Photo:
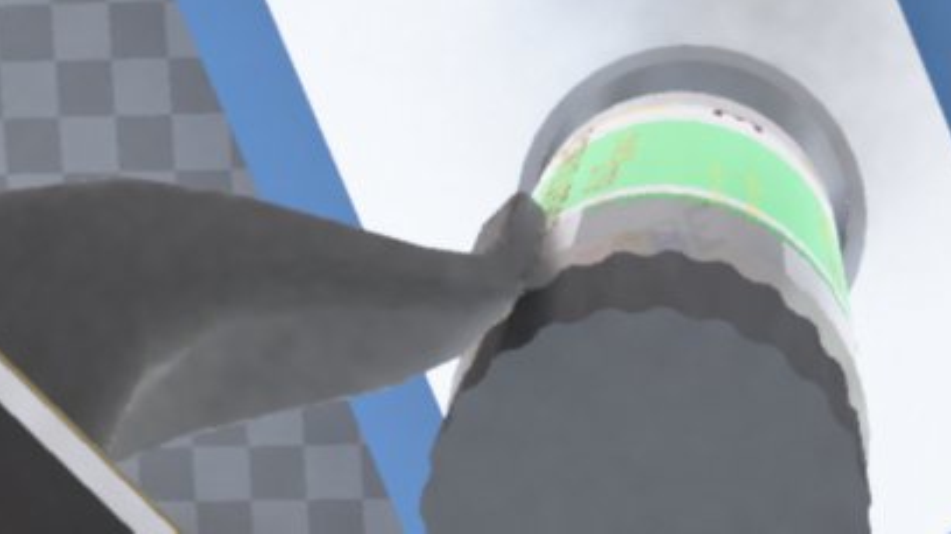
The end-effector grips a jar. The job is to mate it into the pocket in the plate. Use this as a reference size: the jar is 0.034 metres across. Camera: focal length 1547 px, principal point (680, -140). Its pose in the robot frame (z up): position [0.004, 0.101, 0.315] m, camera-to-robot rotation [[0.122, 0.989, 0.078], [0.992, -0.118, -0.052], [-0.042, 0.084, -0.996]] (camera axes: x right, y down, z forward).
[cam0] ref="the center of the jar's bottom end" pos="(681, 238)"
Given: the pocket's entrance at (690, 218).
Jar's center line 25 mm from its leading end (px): (670, 324)
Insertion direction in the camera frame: [0.04, -0.08, 1.00]
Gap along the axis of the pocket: 5.0 mm
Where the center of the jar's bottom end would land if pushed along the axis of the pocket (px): (683, 223)

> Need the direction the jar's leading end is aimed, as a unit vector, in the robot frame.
[0.00, 0.00, -1.00]

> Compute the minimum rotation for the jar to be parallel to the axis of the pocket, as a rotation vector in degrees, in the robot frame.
[0, 0, 0]

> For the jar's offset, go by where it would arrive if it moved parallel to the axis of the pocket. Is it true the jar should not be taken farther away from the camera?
Yes
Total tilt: 0°
